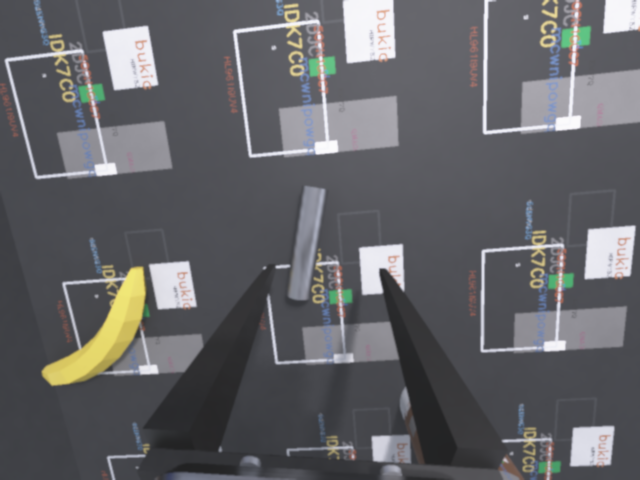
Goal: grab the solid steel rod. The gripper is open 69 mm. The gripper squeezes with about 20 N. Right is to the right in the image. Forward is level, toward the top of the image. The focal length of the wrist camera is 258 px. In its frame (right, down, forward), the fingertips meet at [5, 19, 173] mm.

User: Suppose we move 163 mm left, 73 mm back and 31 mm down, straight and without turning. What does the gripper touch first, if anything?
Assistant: The banana
